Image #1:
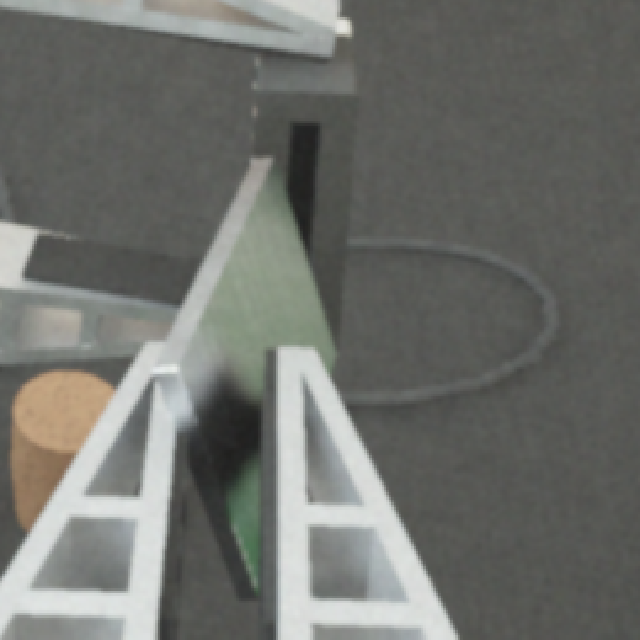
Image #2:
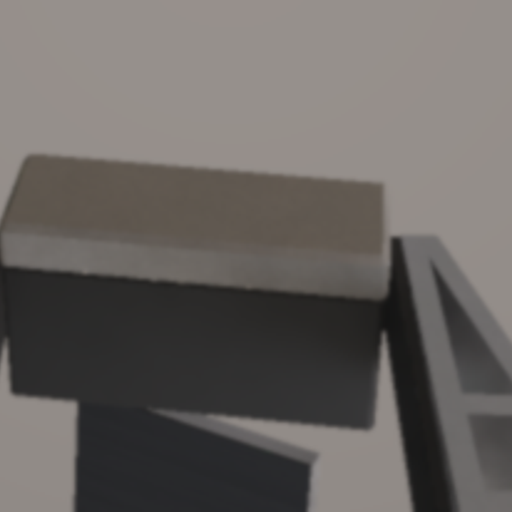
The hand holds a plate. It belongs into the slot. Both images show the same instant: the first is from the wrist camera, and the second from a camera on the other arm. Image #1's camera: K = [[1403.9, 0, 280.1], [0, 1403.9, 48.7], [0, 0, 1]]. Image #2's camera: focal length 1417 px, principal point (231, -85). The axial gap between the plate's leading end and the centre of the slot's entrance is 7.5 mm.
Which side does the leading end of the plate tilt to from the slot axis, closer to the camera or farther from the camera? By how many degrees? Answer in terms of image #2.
Farther, 12.7°
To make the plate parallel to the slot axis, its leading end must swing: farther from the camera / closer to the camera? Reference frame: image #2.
Closer
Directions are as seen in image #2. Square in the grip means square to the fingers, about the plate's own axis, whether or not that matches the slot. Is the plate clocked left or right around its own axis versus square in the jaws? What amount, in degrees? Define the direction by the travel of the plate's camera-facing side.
Left, 19.1°
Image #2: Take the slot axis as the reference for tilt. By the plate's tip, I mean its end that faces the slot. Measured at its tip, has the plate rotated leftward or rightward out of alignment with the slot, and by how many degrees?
Rightward, 2.3°
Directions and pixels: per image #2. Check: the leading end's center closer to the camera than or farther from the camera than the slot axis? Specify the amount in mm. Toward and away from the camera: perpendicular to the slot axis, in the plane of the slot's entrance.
0 mm
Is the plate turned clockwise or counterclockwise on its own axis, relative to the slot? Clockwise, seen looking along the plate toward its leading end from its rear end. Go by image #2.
Counterclockwise
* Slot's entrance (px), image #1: (299, 227)
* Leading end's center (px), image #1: (296, 258)
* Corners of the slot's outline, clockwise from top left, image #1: (292, 124), (320, 125), (305, 323), (279, 322)
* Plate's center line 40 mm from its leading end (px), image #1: (215, 471)
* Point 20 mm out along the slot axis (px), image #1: (301, 317)
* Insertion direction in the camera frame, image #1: [0.00, -0.42, 0.91]
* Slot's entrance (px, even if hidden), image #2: (196, 368)
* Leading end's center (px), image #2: (195, 418)
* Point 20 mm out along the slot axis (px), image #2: (195, 490)
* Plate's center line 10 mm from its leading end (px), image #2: (191, 492)
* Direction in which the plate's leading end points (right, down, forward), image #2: [0.06, -0.96, -0.26]
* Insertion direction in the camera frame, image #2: [0.02, -0.88, -0.47]
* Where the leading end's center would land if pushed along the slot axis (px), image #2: (196, 371)
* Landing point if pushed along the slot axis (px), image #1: (295, 227)
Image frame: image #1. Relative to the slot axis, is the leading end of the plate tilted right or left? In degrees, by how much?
Right, 12.9°
